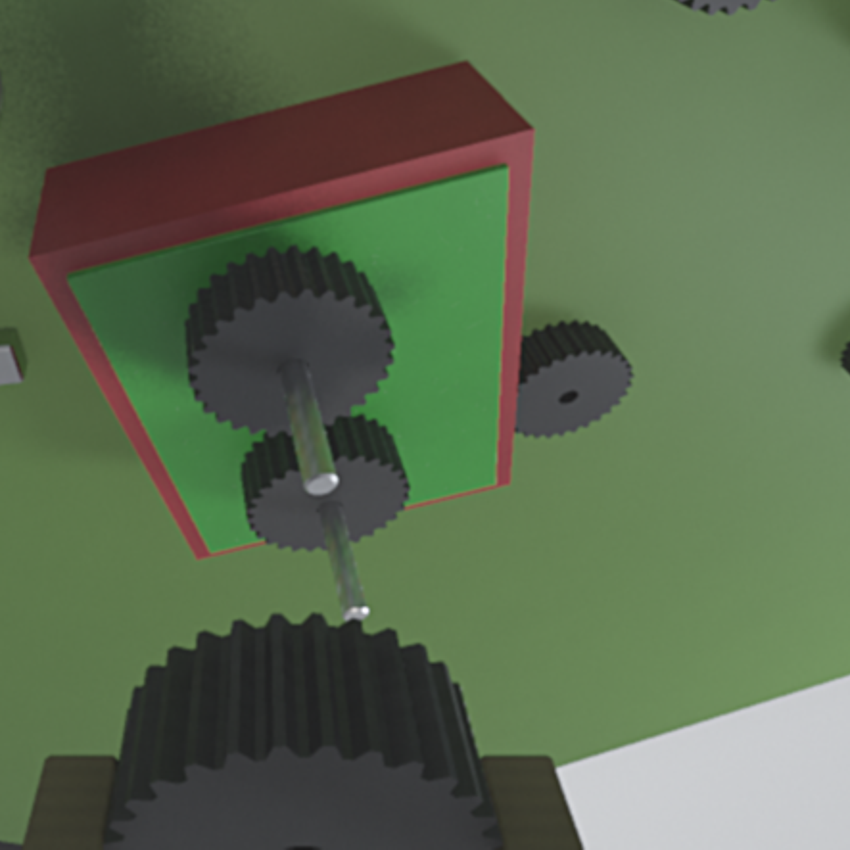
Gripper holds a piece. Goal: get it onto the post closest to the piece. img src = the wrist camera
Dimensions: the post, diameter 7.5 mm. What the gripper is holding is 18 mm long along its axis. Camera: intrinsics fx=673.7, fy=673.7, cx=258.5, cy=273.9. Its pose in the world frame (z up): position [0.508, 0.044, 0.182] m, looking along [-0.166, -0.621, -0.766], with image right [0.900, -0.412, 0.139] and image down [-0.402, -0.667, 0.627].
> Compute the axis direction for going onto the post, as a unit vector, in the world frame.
[0.00, 0.00, -1.00]
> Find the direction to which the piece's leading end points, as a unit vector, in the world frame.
[0.03, -0.26, -0.97]
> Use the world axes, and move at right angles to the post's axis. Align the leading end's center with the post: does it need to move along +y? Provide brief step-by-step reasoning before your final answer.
Move right ≈ 13.5 mm, along [0.96, -0.28, 0.00]
Move farther from the camera ≈ 6.7 mm, along [-0.28, -0.96, 0.00]
y: 13.5 × -0.28 + 6.7 × -0.96 = -10.2 mm
So: No
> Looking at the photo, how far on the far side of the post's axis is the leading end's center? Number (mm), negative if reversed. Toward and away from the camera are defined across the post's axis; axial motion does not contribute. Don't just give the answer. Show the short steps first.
Leading end at (295, 725), post at (321, 486)
Gap along the axis ≈ 45.8 mm
Pushed straight on, it lands at (257, 481)
Its miss has a component of 17.4 px closer to the camera
Scale that way ≈ 2.6 px/mm
Offset = 17.4 / 2.6 = 6.7 mm
So: -6.7
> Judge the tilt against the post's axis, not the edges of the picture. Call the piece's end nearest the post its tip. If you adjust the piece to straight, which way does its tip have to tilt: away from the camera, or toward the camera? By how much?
Toward the camera, 14 degrees
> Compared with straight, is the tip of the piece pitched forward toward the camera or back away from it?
The tip is pitched back away from the camera.
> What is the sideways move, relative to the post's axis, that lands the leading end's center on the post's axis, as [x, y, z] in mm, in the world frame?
[11.0, -10.2, 0.0]
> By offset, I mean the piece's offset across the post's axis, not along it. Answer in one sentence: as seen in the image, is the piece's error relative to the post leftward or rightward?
Its error is leftward.
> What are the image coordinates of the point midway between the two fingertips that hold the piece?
(298, 767)
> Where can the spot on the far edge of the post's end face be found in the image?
(322, 493)
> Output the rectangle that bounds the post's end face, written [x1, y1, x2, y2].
[307, 477, 335, 494]
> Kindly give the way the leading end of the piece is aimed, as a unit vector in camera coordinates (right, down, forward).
[0.00, -0.44, 0.90]
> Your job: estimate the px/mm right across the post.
4.5
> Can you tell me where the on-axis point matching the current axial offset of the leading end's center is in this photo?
(378, 722)
